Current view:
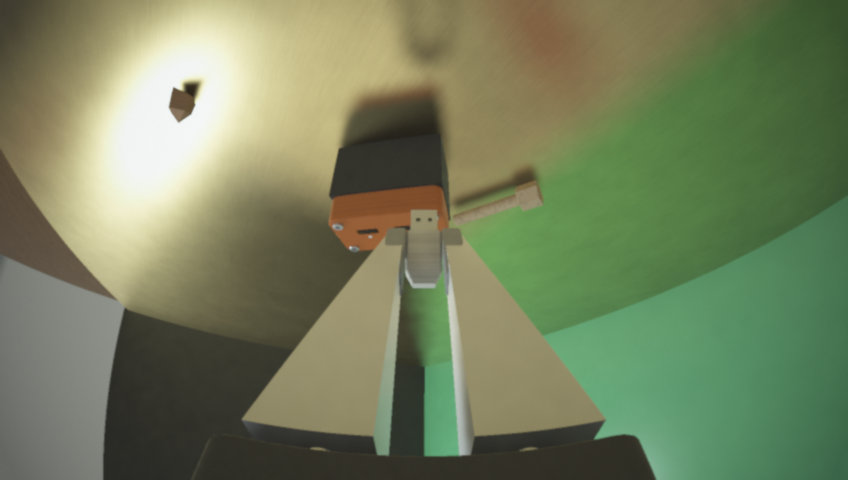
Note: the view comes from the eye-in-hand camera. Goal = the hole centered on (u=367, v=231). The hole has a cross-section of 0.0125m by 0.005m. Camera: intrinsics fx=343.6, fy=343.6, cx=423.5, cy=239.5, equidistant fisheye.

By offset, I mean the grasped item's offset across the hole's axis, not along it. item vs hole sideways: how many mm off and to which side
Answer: 28 mm, right
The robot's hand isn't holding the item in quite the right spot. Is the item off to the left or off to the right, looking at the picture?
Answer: It's off to the right.
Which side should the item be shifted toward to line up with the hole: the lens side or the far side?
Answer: the far side
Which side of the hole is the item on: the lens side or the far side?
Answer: the lens side
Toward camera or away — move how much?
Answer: 34 mm away from the camera.
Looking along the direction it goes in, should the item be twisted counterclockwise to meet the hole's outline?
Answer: Yes.
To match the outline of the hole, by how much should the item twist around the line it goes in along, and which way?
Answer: Anticlockwise, 10°.
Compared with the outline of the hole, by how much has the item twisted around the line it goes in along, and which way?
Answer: Clockwise, 10°.
